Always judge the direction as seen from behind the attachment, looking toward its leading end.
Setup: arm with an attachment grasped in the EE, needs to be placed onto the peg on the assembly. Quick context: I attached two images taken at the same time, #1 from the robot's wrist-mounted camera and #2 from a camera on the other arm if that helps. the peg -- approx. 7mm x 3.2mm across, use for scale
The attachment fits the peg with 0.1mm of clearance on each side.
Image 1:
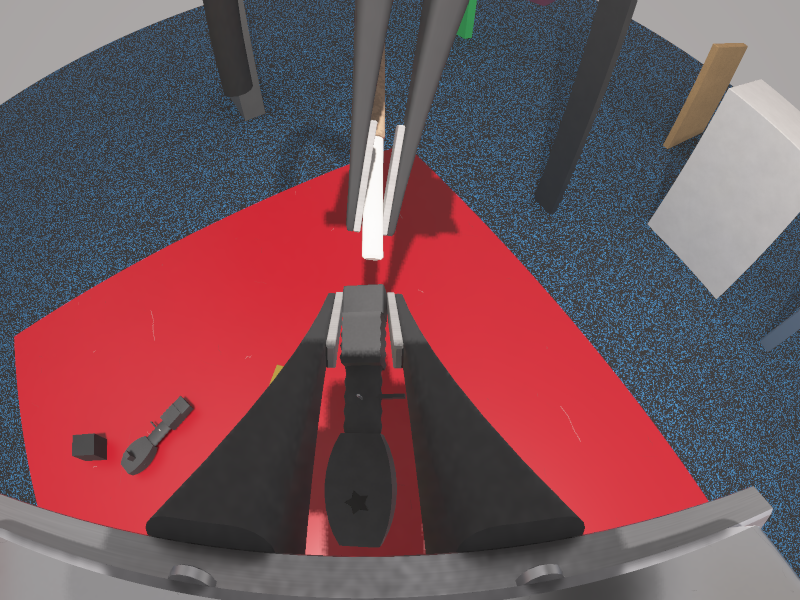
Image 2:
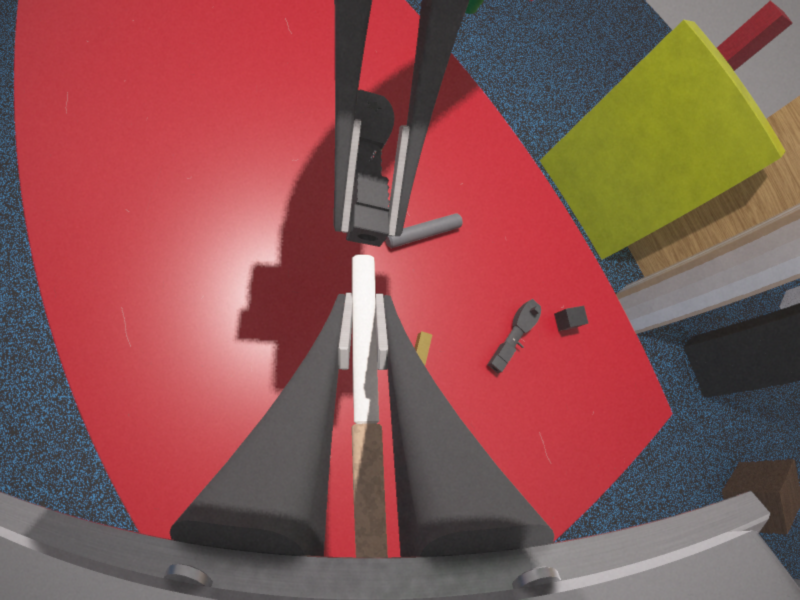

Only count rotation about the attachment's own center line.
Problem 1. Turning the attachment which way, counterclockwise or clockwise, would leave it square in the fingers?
Clockwise
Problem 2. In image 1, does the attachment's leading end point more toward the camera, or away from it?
Away
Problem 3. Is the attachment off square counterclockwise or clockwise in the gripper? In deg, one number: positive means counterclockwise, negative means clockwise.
11
